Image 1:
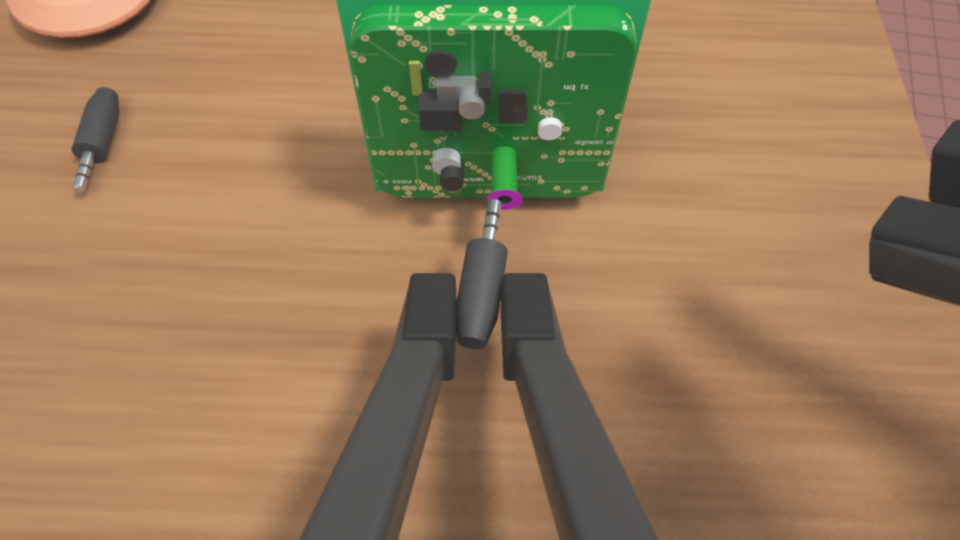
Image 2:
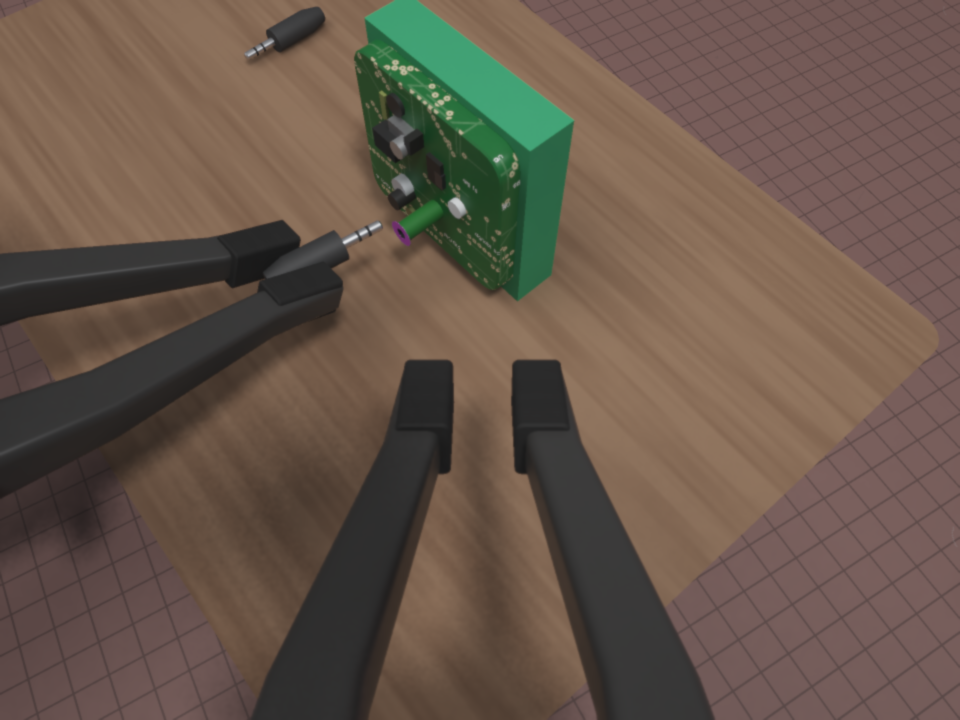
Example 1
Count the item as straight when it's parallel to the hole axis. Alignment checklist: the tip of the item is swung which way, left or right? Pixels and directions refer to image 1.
right
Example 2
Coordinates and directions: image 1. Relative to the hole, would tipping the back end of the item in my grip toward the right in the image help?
Yes
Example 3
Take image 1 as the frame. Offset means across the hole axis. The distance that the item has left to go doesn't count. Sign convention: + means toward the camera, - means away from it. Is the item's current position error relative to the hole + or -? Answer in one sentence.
The error is +.
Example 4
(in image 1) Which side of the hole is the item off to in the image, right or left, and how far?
Left, 2.5 mm
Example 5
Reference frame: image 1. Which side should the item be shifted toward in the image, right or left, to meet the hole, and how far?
Right, 2.5 mm
